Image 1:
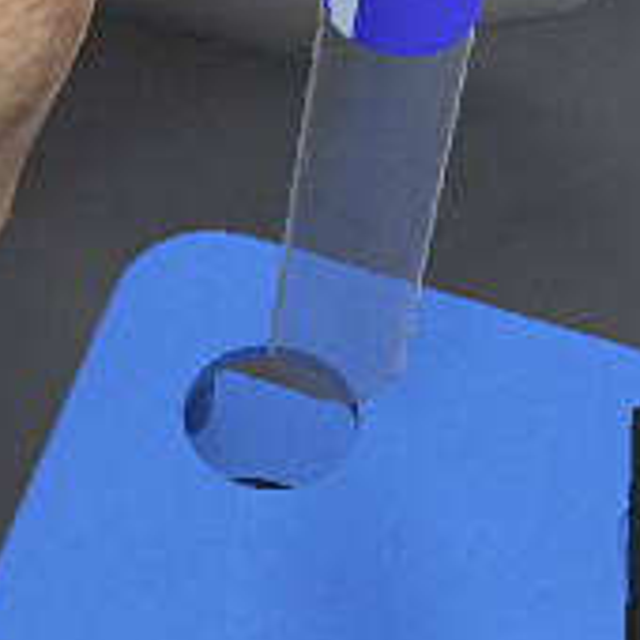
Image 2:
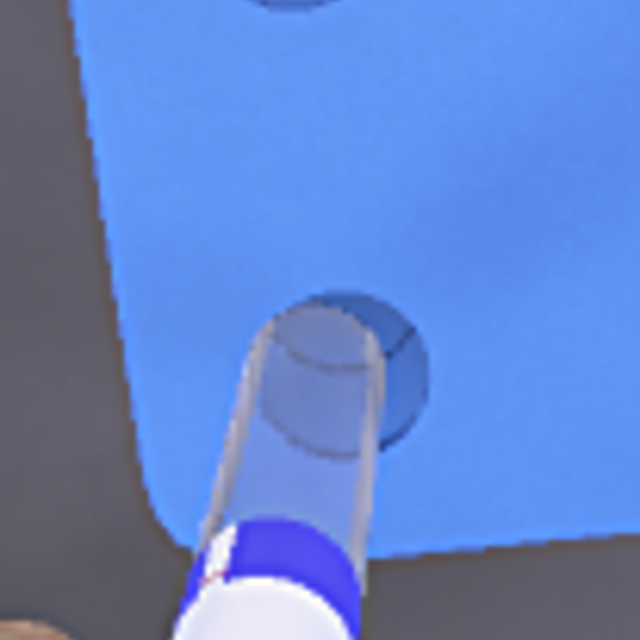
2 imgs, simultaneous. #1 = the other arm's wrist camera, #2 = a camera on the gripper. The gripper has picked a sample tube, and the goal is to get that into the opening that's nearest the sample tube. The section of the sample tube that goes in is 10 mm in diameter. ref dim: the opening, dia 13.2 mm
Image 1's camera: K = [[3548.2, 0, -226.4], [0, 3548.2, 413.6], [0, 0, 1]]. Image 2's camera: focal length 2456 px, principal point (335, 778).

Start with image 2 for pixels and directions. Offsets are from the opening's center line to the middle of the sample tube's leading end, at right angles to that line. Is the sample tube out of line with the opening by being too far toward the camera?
Yes
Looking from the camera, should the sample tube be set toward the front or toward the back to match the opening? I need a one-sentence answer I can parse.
It should be set toward the back.
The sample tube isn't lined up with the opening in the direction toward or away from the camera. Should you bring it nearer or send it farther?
Farther
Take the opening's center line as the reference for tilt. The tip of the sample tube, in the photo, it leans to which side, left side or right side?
right
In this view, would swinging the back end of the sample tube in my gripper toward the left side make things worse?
Yes
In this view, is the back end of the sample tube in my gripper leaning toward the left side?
Yes
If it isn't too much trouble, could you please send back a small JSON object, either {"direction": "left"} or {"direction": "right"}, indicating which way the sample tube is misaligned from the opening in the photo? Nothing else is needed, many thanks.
{"direction": "left"}
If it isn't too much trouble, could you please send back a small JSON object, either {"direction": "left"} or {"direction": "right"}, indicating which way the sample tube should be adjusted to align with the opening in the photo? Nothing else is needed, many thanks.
{"direction": "right"}
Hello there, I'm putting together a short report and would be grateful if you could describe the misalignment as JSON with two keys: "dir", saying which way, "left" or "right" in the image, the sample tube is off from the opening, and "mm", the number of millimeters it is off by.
{"dir": "left", "mm": 2}
